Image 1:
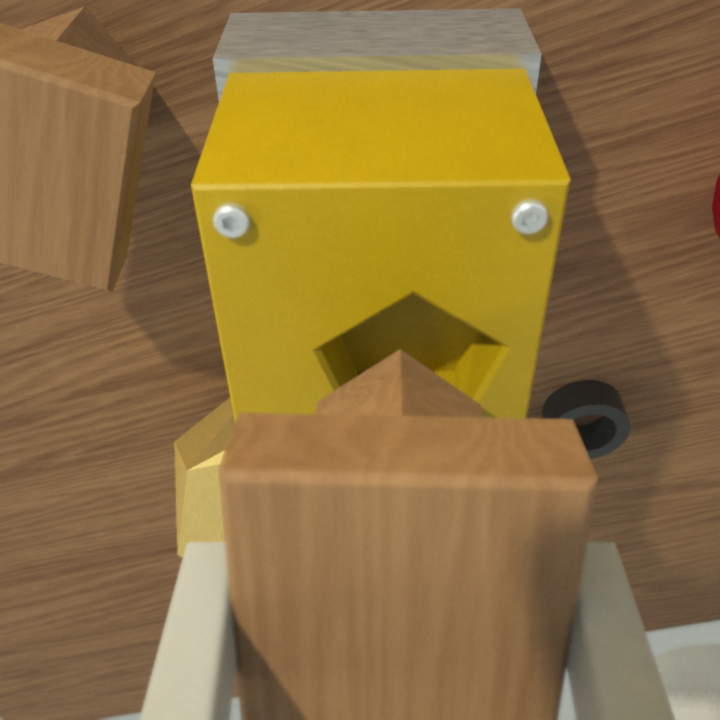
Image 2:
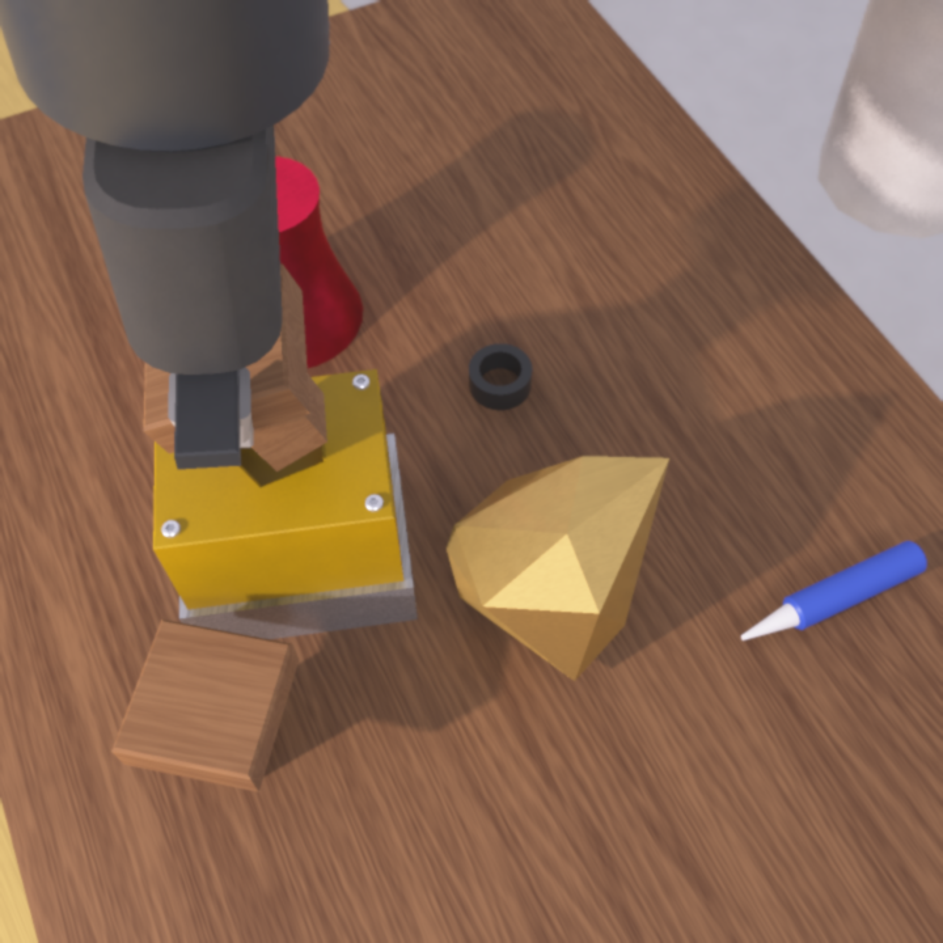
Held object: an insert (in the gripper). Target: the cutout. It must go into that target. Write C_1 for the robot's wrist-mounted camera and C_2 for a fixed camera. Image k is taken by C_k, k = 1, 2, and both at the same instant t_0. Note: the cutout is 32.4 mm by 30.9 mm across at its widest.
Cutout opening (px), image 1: [410, 372]
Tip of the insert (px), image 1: [398, 425]
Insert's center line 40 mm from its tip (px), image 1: [400, 581]
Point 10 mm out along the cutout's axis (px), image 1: [413, 411]
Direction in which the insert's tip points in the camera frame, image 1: [0.03, -0.43, 0.90]
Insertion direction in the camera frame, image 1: [0.00, -0.67, 0.74]
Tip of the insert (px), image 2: [288, 427]
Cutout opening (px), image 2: [276, 438]
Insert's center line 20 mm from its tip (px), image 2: [258, 394]
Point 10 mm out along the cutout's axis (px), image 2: [271, 420]
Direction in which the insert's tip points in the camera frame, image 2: [0.29, 0.44, 0.85]
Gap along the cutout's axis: 8.5 mm
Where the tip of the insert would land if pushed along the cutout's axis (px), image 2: [293, 442]
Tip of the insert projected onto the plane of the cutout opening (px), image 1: [396, 392]
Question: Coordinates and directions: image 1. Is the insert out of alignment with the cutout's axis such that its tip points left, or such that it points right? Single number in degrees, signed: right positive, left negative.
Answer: 1
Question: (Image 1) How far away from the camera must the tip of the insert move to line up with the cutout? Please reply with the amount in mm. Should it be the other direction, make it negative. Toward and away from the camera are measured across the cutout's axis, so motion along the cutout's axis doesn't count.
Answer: -4.9
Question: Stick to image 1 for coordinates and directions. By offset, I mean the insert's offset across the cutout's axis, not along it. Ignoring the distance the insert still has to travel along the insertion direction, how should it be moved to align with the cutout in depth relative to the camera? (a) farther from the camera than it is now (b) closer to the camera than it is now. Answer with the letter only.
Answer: b
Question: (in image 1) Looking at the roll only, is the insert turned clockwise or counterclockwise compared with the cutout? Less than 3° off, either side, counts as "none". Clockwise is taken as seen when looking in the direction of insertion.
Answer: none
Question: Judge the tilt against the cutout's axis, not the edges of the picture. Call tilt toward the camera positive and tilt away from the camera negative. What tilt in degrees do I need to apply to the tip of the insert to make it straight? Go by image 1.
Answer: +17°
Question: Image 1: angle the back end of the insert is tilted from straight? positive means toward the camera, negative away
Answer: +17°
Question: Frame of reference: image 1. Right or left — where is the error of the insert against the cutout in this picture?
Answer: Left
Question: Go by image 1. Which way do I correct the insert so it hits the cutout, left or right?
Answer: right
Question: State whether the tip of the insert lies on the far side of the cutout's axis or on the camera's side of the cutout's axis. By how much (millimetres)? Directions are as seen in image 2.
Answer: Camera's side, 3.3 mm
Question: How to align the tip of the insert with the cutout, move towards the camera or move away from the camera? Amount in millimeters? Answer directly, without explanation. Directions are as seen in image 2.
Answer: Away, 3.3 mm
